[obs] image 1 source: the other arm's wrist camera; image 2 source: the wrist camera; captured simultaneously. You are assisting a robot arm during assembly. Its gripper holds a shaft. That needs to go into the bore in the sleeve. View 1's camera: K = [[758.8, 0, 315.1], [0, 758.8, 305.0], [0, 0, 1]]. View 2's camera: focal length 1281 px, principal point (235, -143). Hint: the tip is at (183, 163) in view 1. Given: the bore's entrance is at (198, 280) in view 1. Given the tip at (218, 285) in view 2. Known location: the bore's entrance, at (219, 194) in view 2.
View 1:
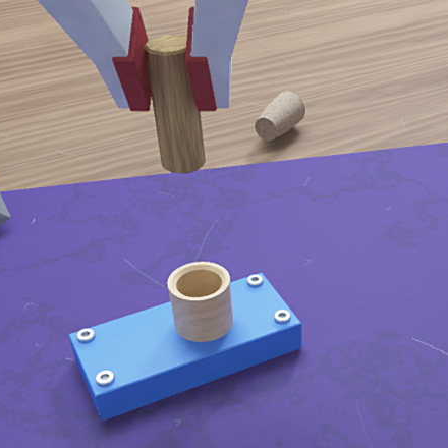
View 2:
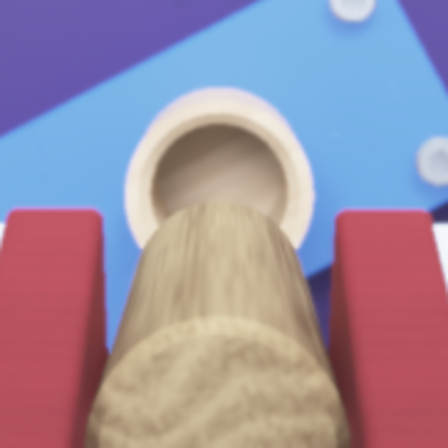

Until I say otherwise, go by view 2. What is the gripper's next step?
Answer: It's lined up and straight, so guide it straight in.
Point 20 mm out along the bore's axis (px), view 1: (193, 235)
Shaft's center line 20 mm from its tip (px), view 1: (176, 106)
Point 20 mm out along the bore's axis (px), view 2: (219, 224)
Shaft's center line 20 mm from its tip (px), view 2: (218, 352)
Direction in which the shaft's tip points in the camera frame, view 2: [-0.01, 0.11, 0.99]
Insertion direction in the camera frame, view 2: [-0.01, 0.11, 0.99]
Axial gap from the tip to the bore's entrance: 49 mm
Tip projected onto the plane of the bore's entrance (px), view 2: (219, 194)
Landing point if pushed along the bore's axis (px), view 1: (198, 280)
